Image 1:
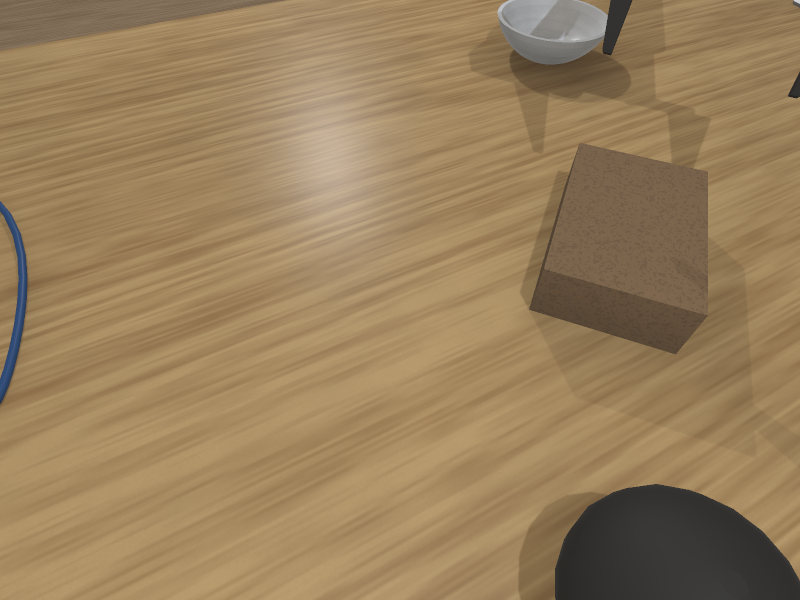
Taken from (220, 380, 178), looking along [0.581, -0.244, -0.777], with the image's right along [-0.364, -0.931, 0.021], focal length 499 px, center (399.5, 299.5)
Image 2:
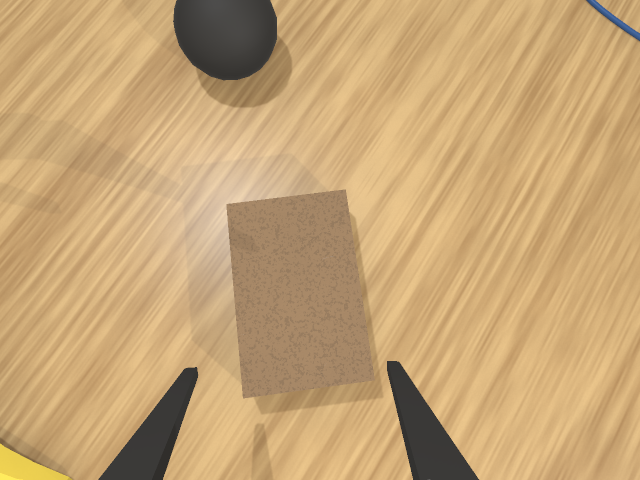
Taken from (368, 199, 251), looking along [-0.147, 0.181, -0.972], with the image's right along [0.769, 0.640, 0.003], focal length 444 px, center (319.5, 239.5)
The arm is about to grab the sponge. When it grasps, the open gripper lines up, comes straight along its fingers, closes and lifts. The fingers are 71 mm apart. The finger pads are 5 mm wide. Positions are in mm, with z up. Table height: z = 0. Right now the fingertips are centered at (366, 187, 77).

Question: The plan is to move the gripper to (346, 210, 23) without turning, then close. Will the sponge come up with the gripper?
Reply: Yes.

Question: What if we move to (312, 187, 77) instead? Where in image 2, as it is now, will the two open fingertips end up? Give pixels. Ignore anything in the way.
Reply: (97, 279) and (278, 274)

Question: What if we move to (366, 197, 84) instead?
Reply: (212, 349) and (406, 343)

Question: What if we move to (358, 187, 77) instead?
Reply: (181, 356) and (369, 350)

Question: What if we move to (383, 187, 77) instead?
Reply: (231, 401) and (423, 395)

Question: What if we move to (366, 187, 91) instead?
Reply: (187, 373) and (392, 366)

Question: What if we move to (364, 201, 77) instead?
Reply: (219, 337) and (405, 332)

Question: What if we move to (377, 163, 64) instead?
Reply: (184, 436) and (366, 430)

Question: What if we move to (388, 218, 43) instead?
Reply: (299, 345) and (455, 340)
